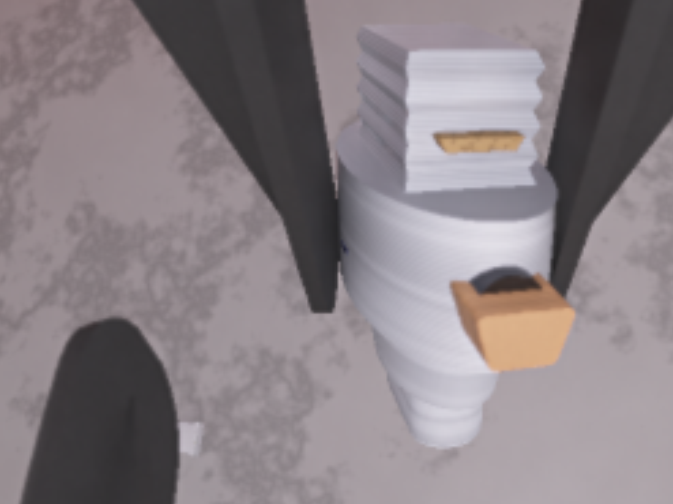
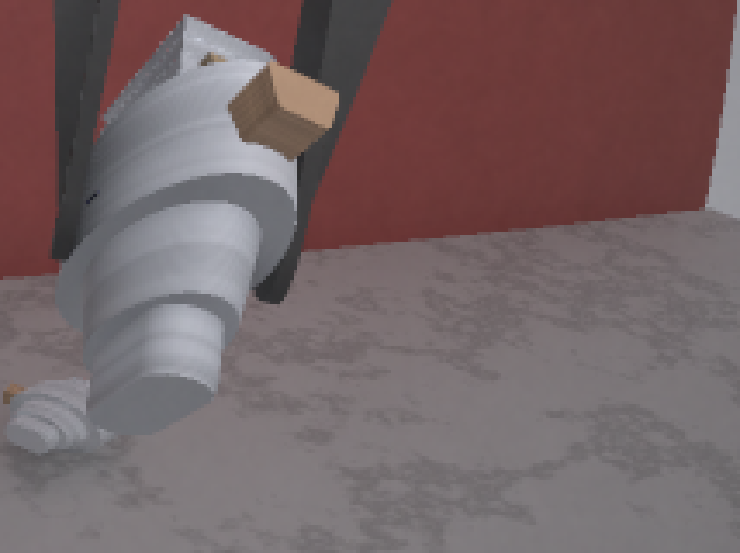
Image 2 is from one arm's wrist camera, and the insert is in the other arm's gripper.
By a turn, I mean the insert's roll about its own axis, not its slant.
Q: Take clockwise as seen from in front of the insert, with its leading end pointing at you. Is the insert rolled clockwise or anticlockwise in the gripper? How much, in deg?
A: 17° clockwise
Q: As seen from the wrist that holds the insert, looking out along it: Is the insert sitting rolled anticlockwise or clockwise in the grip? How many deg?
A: 17° anticlockwise
